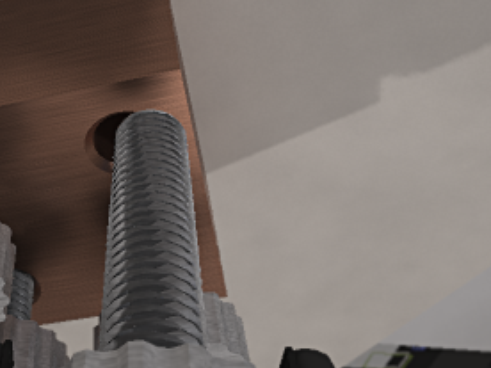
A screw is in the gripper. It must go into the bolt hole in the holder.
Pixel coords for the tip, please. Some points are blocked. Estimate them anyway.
[150, 139]
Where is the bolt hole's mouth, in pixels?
[126, 144]
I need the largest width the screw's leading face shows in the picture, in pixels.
67 px
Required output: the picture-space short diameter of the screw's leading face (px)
56 px
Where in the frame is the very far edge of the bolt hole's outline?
[128, 169]
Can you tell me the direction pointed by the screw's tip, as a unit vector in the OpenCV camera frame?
[0.05, -0.52, 0.86]
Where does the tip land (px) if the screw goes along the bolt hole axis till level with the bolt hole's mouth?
[147, 105]
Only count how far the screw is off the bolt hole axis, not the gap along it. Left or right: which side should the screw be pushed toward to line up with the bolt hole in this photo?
left
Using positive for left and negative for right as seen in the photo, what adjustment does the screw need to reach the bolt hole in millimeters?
+5.6 mm
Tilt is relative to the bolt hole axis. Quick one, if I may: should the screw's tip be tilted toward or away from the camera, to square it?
Toward
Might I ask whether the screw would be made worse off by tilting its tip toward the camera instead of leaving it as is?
No
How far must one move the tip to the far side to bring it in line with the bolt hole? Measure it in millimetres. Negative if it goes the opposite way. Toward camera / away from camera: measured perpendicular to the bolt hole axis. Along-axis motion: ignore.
11.5
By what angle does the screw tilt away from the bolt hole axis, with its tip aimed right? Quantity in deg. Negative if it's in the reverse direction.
2.7
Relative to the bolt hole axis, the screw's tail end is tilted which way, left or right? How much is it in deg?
Left, 2.7 degrees
